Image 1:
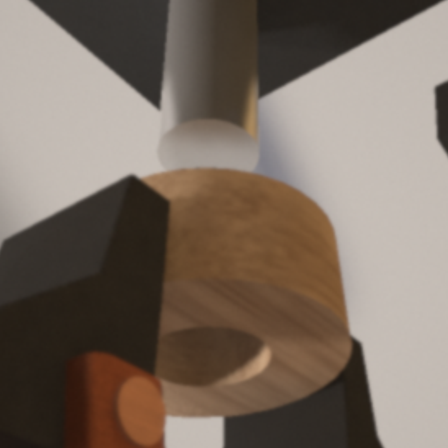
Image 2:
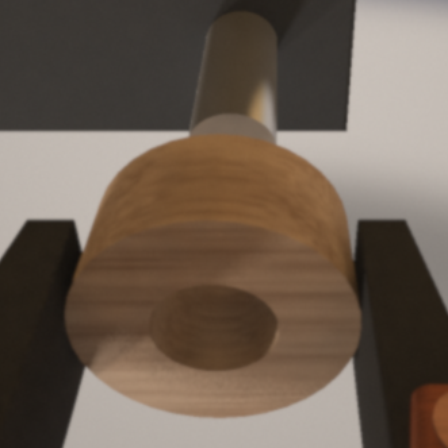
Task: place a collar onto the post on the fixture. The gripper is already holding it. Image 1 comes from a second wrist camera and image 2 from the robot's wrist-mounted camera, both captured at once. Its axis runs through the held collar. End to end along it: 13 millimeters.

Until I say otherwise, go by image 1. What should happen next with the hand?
Swing the collar's tail end 3 deg to the left, pivoting on its leading end. Then slide it straight on.
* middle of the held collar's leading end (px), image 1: [204, 254]
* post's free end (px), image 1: [208, 154]
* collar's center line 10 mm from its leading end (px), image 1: [205, 334]
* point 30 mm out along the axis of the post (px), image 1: [200, 385]
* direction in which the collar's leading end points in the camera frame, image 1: [-0.05, -0.81, 0.59]
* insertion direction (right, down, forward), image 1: [0.00, -0.83, 0.56]
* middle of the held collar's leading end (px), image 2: [223, 232]
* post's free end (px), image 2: [231, 149]
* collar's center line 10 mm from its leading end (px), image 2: [216, 305]
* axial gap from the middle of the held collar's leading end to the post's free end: 14.5 mm
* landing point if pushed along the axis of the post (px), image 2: [231, 149]
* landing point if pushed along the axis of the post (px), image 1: [207, 154]
